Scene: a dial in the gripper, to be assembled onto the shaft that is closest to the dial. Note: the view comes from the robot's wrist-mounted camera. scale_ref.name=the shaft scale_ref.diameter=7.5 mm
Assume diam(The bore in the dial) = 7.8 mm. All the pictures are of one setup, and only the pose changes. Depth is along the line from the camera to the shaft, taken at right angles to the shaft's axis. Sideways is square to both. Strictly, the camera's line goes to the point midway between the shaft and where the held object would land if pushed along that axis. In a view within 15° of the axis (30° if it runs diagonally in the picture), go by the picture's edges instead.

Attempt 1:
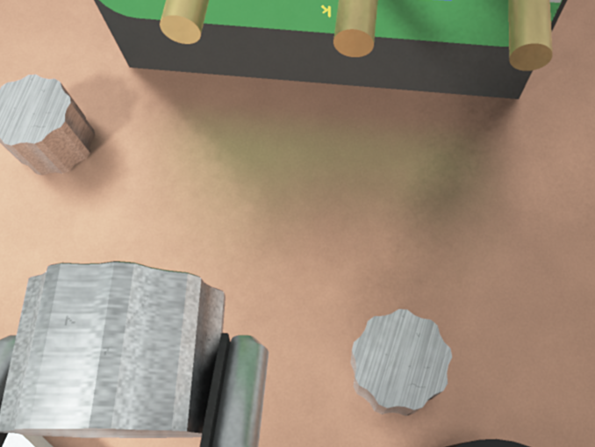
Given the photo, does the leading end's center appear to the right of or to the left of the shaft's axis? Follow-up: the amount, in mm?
2.6 mm right
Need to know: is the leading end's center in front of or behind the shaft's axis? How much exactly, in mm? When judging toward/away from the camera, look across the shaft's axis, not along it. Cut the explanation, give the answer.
1.9 mm behind
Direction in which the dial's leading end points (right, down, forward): [0.00, -0.93, 0.37]

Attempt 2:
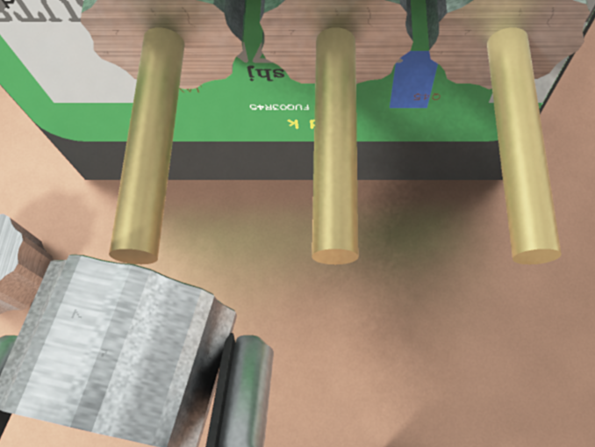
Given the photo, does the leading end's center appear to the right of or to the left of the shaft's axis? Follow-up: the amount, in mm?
2.8 mm right
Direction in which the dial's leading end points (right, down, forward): [0.21, -0.90, 0.38]

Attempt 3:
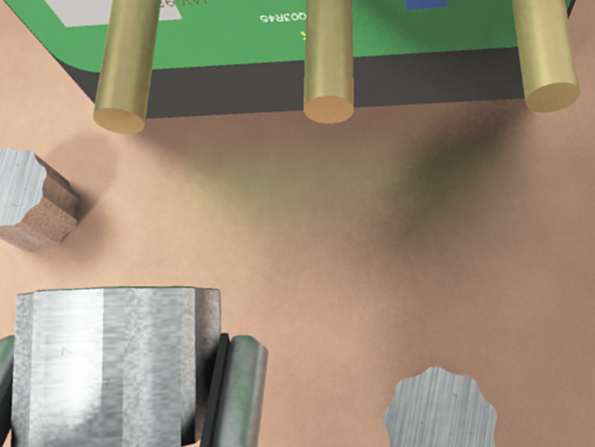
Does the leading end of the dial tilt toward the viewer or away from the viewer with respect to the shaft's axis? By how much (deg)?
10.4° toward
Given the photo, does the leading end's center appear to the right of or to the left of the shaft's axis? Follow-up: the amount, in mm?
4.2 mm right
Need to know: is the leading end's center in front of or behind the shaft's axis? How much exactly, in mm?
8.9 mm behind
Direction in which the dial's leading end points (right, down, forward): [-0.04, -0.99, 0.14]

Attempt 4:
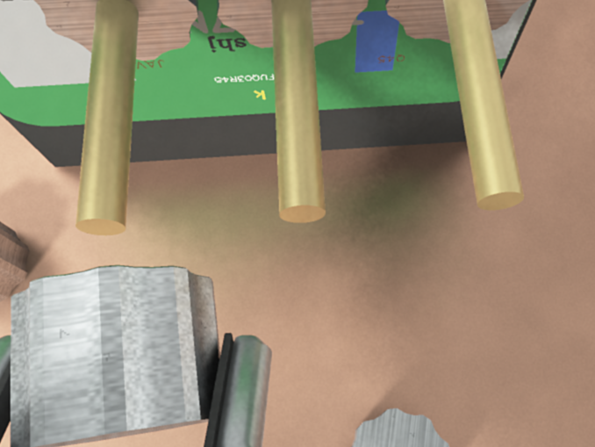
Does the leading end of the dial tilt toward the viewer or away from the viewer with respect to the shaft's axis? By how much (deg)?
0.3° toward
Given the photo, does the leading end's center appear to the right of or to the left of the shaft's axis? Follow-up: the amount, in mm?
3.2 mm right
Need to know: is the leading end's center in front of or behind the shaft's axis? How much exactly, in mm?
0.4 mm behind
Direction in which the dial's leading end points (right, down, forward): [-0.16, -0.94, 0.29]

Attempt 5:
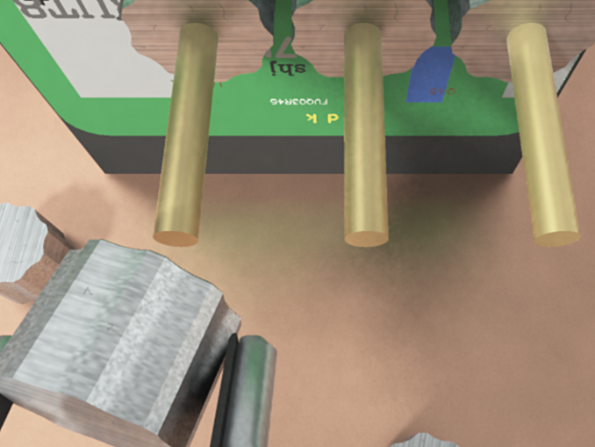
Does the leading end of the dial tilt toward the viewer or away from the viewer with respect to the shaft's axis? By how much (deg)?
6.9° away
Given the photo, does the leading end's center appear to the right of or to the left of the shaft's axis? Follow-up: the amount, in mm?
2.0 mm left
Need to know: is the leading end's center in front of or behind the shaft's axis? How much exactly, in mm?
0.8 mm in front
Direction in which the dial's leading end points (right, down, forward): [0.28, -0.79, 0.54]

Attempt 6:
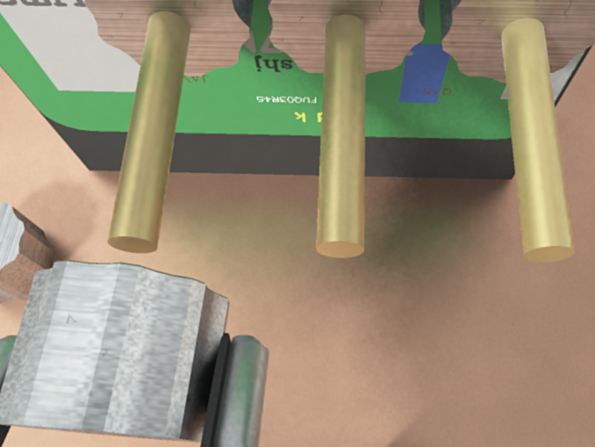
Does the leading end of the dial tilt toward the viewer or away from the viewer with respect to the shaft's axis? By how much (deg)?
1.1° toward
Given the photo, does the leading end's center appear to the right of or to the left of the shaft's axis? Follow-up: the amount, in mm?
1.8 mm right
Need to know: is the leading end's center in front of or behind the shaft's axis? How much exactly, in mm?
3.4 mm behind
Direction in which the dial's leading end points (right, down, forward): [0.08, -0.93, 0.37]

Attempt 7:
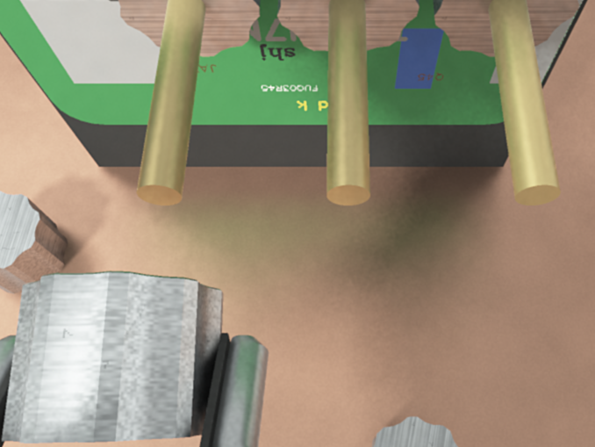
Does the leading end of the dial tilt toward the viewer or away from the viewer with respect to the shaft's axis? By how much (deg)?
7.0° toward
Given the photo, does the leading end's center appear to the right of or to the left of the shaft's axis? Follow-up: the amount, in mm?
2.5 mm left
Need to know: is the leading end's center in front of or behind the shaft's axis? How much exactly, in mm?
0.3 mm in front
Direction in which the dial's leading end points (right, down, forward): [-0.02, -0.96, 0.28]

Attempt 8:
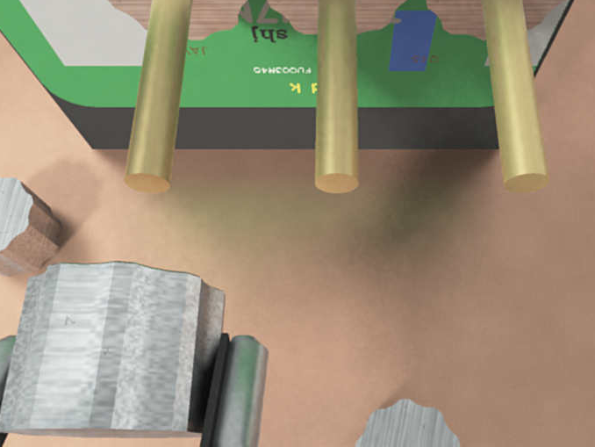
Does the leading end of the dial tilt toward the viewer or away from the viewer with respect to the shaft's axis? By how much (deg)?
0.0°
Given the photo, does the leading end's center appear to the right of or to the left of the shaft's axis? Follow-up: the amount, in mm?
0.0 mm
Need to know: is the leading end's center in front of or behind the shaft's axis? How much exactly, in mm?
0.0 mm
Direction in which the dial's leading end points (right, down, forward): [0.00, -0.93, 0.37]
